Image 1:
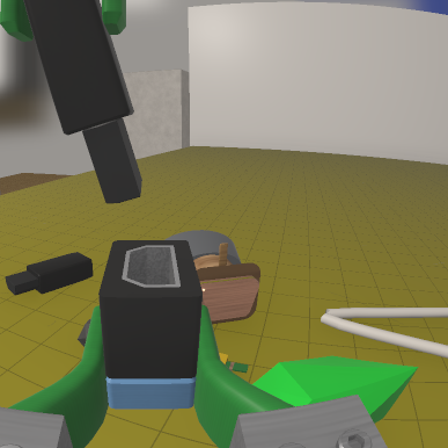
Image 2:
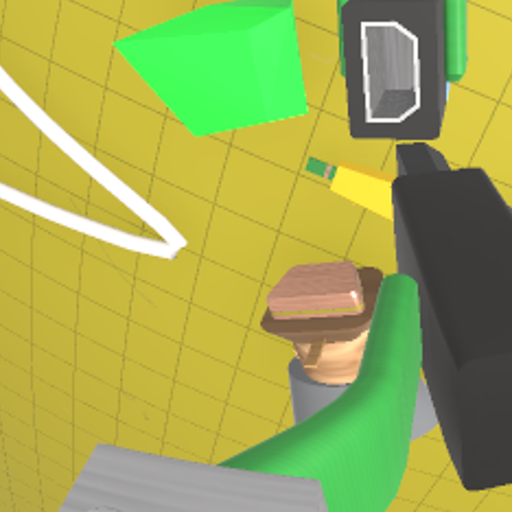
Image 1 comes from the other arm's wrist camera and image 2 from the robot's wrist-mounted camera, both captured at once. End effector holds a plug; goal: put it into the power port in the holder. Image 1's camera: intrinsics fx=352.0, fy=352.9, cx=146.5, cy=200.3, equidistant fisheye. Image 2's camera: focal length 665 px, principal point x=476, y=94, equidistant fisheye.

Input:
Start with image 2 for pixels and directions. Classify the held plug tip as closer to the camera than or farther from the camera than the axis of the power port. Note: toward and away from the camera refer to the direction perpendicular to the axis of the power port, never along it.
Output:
Farther

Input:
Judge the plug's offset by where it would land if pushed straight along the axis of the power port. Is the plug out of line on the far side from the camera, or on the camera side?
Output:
On the far side from the camera, 13.8 mm.

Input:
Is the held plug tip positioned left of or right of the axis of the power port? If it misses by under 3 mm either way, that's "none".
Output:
Right

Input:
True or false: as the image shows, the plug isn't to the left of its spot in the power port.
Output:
True

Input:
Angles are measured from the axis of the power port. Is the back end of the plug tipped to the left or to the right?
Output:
right

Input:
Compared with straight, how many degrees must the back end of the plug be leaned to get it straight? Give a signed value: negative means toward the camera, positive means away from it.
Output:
+6°

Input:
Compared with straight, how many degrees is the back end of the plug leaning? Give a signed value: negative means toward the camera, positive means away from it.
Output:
-6°
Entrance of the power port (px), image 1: x=150, y=264
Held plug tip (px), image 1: x=125, y=192
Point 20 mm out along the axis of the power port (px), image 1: x=149, y=153
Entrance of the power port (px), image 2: x=391, y=72
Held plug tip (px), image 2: x=420, y=186
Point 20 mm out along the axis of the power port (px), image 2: x=370, y=113
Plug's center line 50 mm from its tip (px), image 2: x=510, y=390
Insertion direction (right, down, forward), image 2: [0.03, -0.32, 0.95]
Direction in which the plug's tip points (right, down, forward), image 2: [-0.26, -0.30, 0.92]
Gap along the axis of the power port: 9.5 mm
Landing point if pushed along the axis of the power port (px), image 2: x=426, y=162
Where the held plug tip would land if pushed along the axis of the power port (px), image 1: x=126, y=233
